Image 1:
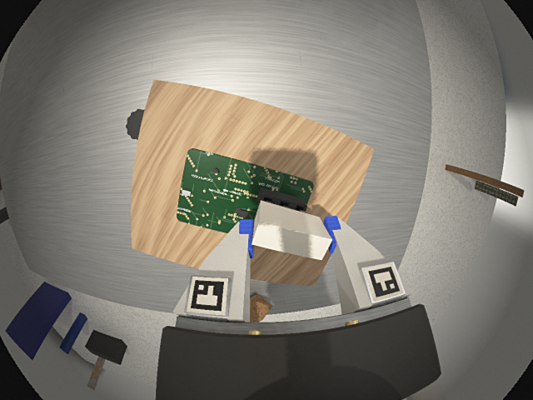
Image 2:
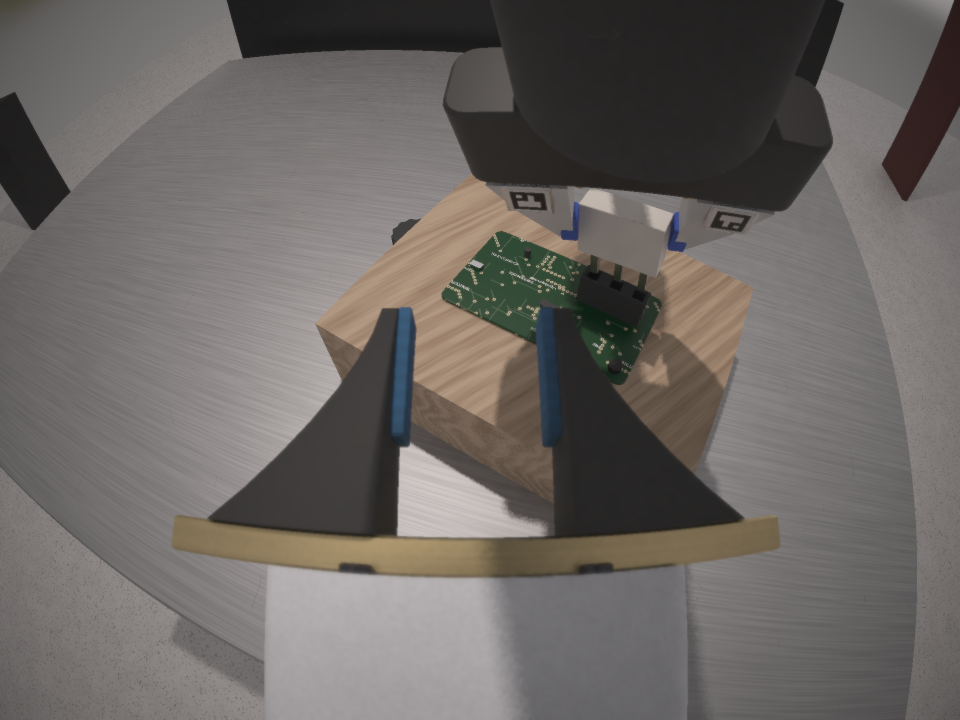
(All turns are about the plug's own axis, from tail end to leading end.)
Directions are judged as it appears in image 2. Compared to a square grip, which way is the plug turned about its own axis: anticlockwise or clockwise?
Clockwise

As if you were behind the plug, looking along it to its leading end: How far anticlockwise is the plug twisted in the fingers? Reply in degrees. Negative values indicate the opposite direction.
-19

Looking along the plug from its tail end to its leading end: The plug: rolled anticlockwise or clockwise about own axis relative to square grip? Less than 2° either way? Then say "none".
Clockwise

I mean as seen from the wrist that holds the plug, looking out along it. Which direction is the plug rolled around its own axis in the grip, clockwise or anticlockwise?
Clockwise
